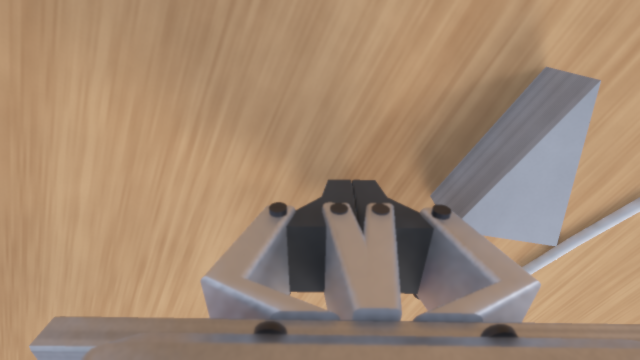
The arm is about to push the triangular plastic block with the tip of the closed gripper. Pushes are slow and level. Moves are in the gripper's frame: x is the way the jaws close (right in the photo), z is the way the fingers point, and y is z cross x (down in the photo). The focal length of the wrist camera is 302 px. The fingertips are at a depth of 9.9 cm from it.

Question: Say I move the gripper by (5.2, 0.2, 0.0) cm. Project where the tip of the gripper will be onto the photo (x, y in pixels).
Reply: (506, 217)

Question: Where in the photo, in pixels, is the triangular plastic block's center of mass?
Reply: (511, 178)

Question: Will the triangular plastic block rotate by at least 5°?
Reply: Yes.

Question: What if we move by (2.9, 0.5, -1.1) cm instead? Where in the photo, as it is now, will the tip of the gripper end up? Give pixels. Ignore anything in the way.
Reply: (446, 245)

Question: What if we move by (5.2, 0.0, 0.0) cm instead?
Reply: (507, 212)
